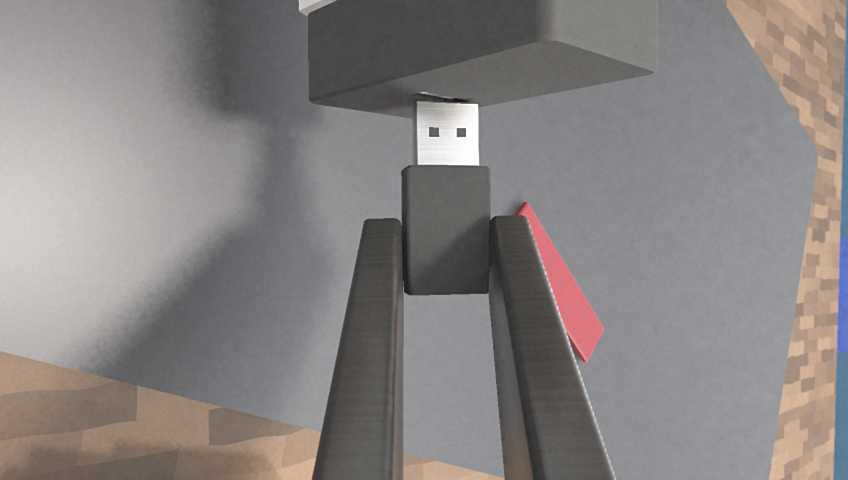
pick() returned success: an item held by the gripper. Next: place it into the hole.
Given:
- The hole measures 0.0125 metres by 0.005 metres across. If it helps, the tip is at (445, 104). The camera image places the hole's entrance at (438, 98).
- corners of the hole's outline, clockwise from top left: (404, 96), (422, 91), (470, 100), (452, 104)
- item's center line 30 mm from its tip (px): (445, 261)
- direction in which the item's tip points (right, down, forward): [0.00, -1.00, -0.02]
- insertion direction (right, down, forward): [0.00, -1.00, -0.02]
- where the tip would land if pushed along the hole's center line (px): (445, 99)
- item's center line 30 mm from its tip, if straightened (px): (445, 261)
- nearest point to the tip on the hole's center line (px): (438, 103)

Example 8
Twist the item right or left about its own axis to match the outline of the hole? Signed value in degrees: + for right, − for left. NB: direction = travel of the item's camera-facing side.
31

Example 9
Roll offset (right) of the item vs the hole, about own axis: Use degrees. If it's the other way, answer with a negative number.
-31

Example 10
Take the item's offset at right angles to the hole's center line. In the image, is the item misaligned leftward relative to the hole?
No

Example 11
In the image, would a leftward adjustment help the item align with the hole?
Yes

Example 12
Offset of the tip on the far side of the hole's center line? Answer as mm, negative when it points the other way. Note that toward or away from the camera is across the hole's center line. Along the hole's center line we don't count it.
1

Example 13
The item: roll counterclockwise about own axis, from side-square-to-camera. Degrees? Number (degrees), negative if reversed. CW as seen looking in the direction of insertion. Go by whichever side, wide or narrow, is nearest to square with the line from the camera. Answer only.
-13

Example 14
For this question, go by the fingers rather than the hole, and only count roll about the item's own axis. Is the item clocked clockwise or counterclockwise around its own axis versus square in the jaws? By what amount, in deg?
clockwise, 12 degrees
